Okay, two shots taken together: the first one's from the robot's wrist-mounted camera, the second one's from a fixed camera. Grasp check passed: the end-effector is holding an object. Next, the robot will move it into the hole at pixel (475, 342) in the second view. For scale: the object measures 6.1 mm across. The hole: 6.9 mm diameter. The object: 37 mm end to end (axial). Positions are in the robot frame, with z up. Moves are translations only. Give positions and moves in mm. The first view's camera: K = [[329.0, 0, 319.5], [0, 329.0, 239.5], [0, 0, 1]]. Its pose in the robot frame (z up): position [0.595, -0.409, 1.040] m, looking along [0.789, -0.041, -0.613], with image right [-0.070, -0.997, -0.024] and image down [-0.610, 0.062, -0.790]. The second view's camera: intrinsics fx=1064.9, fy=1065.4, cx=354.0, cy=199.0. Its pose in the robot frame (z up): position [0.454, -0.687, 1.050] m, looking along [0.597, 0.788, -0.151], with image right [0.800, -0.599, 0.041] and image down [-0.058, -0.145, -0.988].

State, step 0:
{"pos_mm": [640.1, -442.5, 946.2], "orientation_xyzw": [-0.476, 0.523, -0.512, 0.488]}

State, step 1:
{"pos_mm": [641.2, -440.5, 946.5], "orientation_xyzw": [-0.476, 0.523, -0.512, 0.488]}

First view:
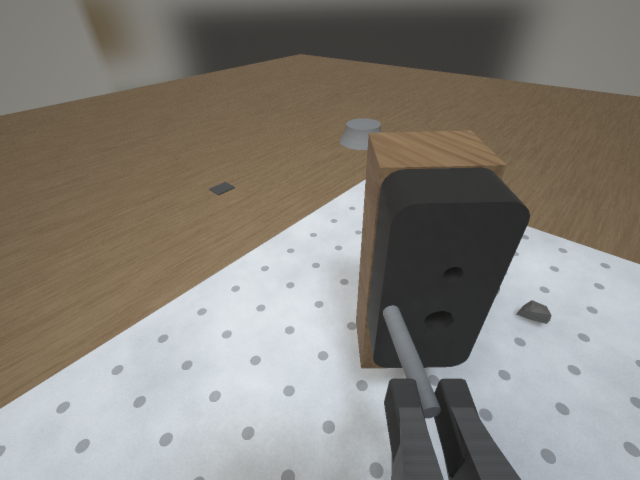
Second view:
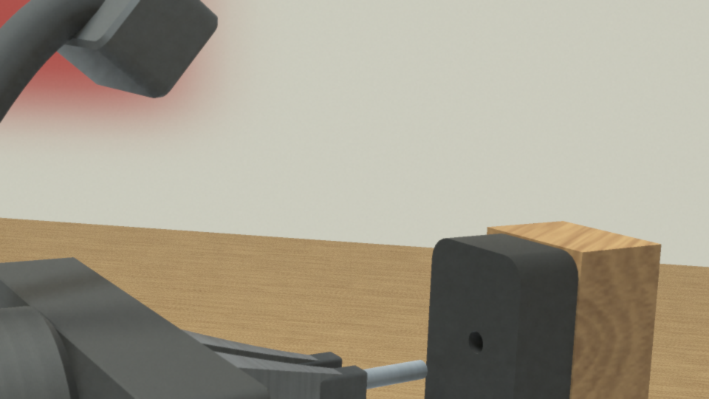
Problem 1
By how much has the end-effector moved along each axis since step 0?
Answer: [1.1, 2.0, 0.3]
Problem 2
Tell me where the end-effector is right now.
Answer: [641.2, -440.5, 946.5]
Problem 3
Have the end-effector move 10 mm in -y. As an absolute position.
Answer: [641.2, -450.5, 946.5]
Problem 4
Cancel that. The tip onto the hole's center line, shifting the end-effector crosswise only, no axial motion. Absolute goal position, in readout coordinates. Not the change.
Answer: [639.7, -461.4, 960.5]
